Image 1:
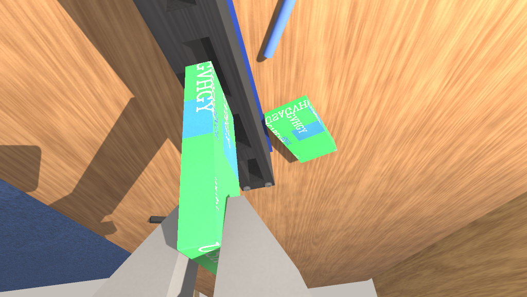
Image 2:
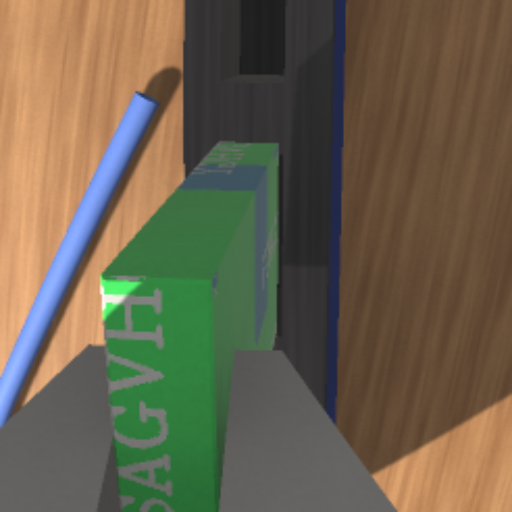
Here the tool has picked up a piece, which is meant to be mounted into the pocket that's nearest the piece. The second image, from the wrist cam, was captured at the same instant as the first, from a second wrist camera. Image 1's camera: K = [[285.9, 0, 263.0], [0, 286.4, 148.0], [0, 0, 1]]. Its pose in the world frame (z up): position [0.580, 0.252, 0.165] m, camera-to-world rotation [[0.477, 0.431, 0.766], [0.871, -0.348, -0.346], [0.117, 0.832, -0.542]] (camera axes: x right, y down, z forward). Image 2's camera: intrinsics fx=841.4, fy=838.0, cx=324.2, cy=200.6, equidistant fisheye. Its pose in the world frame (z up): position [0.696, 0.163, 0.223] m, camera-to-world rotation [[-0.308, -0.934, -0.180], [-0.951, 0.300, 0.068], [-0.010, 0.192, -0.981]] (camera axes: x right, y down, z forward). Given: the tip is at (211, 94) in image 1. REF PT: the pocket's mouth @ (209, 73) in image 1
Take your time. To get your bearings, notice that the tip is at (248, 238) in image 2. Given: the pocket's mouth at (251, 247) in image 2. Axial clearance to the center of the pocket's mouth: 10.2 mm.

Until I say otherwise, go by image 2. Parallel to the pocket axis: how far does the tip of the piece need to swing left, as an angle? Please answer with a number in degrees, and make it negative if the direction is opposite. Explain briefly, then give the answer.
Tip at (248, 238)
50 mm back along its center line: (207, 337)
If it were straight, that would be at (213, 322)
The difference has a component of 6.9 px left
At about 7.09 px/mm, that's 6.9 / 7.09 = 1.0 mm
Its tail end leans asin(1.0 / 50) = 1° that way, so its tip points right
Answer: +1
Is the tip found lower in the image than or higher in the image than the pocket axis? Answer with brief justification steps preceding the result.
Tip at (248, 238), pocket at (251, 247)
Gap along the axis ≈ 10.2 mm
Pushed straight in, it lands at (253, 226)
Its miss has a component of 20.7 px up in the image
Scale that way ≈ 4.65 px/mm
Offset = 20.7 / 4.65 = 4.5 mm
Answer: higher
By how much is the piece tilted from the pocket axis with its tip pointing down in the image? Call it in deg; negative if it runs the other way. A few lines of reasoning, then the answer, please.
Tip at (248, 238)
50 mm back along its center line: (207, 337)
If it were straight, that would be at (213, 322)
The difference has a component of 15.1 px down in the image
At about 6.72 px/mm, that's 15.1 / 6.72 = 2.2 mm
Its tail end leans asin(2.2 / 50) = 3° that way, so its tip points up in the image
Answer: -3
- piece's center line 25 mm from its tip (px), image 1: (213, 133)
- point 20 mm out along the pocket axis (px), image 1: (210, 103)
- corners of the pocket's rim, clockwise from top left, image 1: (180, 42), (209, 36), (232, 97), (209, 101)
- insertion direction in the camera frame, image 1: [-0.12, -0.83, 0.54]
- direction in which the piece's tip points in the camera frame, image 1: [-0.13, -0.80, 0.58]
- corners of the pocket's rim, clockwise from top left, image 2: (220, 153), (283, 154), (281, 336), (222, 334)
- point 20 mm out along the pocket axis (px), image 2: (241, 273)
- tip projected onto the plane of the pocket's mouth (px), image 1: (211, 79)
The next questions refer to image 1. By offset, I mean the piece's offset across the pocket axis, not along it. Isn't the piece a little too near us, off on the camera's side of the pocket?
No
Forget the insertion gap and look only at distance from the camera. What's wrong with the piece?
Too far from the camera.
